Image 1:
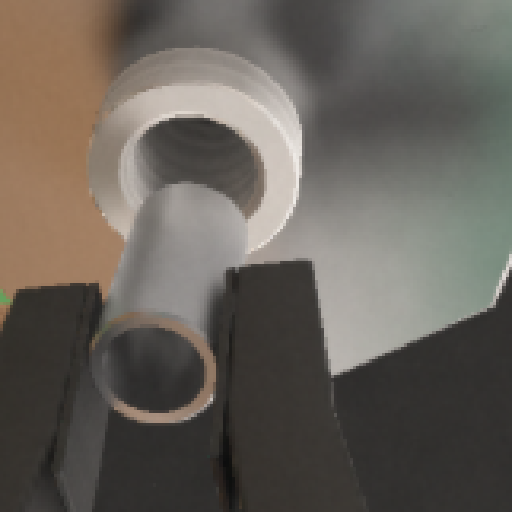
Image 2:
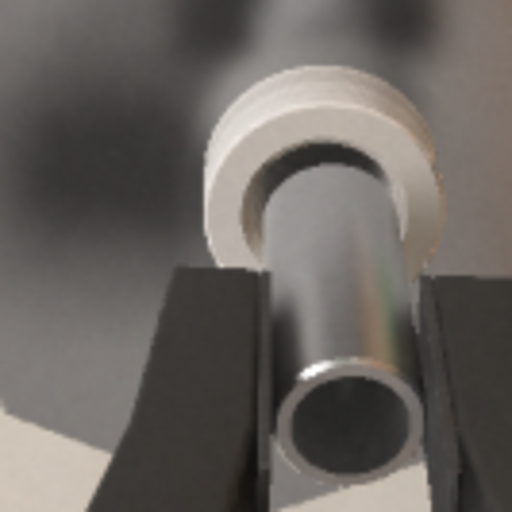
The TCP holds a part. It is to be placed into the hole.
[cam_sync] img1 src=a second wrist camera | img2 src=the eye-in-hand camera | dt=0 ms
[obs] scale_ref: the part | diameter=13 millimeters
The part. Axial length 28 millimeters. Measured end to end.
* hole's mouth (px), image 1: [192, 177]
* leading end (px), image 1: [190, 236]
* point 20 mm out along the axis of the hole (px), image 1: [173, 276]
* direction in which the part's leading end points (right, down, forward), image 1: [0.05, -0.53, 0.85]
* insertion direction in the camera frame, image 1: [0.02, -0.60, 0.80]
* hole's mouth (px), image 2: [324, 214]
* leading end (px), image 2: [330, 223]
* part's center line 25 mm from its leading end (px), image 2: [348, 403]
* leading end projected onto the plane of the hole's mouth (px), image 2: [326, 184]
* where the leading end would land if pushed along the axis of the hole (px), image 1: [196, 202]
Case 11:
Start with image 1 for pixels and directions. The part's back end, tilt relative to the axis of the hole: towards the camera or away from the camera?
towards
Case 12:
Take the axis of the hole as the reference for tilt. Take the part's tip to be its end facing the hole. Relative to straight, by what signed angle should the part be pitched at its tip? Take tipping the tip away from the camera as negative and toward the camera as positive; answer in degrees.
+4.4°
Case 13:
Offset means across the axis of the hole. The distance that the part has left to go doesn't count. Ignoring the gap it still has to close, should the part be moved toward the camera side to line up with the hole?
Yes
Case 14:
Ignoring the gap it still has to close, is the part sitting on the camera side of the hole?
No
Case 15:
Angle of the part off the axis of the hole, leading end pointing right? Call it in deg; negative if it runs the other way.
2.6
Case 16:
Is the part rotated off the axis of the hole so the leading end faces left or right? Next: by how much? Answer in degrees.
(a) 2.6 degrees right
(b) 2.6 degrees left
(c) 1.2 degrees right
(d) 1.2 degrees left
a
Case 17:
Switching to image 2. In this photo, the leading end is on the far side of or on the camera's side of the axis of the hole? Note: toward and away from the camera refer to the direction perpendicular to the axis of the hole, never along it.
camera's side
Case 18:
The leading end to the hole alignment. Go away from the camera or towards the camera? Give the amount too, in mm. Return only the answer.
away, 3.2 mm
